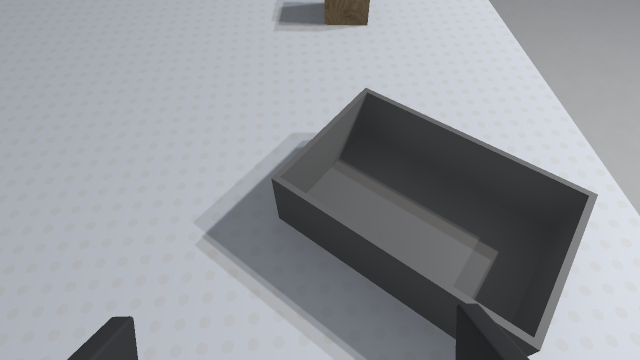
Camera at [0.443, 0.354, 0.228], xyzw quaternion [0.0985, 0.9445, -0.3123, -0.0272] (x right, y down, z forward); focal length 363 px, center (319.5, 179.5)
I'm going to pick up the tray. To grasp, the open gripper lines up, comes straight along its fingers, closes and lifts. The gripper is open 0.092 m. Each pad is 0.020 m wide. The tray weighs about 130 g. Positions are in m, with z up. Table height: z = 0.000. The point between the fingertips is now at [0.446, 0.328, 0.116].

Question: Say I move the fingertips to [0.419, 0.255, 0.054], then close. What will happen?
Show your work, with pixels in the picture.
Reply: Open fingertips: [246, 221] and [412, 216]
Their height above the table: 0.054 m
Way in: clear.
The fingers overlap it by 0.002 m from their tips.
They meet a corner or a slope.
That's too steep for friction to hold.
Answer: It slips out of the fingers as they lift.

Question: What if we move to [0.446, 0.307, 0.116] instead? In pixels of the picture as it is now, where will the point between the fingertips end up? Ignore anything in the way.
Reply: [286, 273]

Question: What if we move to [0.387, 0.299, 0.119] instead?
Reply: [448, 213]
